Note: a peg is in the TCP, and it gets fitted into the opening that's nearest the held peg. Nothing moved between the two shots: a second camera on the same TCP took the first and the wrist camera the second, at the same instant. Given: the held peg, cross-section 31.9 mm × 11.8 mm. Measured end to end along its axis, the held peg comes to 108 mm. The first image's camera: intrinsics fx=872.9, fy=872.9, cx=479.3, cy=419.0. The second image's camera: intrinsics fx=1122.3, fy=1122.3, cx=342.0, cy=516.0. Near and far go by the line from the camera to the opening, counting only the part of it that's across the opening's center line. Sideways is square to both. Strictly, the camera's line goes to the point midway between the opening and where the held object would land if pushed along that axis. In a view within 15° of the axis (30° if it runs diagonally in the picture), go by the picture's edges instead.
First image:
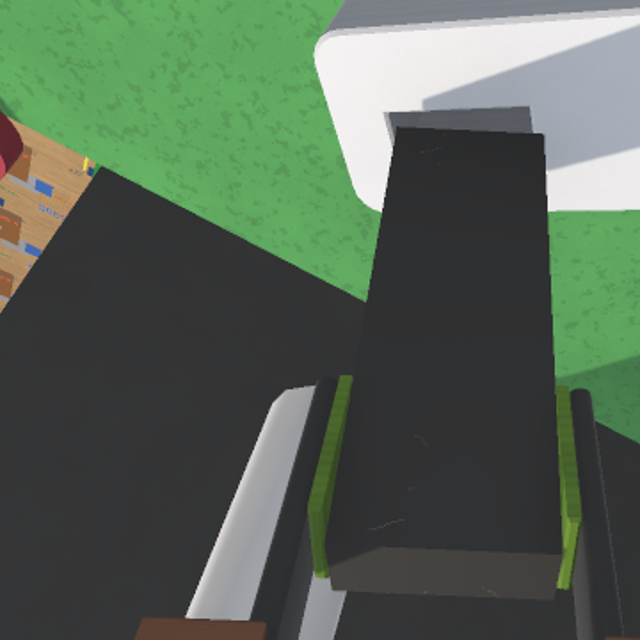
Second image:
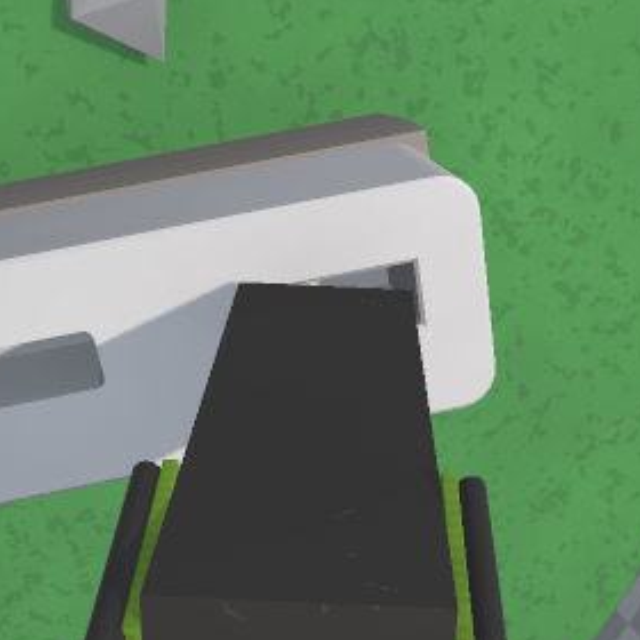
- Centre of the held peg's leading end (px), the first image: [469, 154]
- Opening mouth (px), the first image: [461, 136]
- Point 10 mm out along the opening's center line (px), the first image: [451, 162]
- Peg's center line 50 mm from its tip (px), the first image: [460, 302]
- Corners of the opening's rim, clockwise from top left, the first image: [386, 114], [529, 108], [535, 158], [399, 162]
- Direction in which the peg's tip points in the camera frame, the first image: [0.03, -0.74, 0.67]
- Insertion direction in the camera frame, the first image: [0.20, -0.75, 0.62]
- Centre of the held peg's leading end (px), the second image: [324, 316]
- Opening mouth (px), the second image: [336, 310]
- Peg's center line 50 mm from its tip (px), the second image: [315, 424]
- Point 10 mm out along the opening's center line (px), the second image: [344, 325]
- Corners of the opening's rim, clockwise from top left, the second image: [246, 295], [414, 262], [422, 324], [259, 358]
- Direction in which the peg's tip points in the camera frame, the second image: [0.01, -0.48, 0.88]
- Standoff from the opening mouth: 5.7 mm
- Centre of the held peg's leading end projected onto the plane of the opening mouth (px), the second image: [320, 308]
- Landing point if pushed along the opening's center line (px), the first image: [475, 140]
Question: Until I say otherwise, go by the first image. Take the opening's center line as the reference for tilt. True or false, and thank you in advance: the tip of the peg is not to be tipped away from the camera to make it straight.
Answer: True
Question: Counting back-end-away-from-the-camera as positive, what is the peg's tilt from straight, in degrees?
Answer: -5 degrees
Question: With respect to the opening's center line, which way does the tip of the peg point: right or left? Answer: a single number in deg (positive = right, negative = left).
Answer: -9
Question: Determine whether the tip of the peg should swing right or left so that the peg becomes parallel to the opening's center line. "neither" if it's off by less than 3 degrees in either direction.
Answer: Right
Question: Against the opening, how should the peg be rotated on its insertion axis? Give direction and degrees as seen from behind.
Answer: Anticlockwise 11°
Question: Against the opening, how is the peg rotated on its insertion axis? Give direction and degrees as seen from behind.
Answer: Clockwise 11°
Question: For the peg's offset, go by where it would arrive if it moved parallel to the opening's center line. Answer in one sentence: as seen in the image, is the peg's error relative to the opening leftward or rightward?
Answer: Its error is rightward.
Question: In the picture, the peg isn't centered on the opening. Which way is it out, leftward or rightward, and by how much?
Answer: Rightward, 3.1 mm
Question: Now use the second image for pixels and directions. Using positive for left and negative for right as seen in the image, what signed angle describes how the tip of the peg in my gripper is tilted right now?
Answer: -10°
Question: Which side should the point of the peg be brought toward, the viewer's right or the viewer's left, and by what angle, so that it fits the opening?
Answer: The viewer's left, 10°
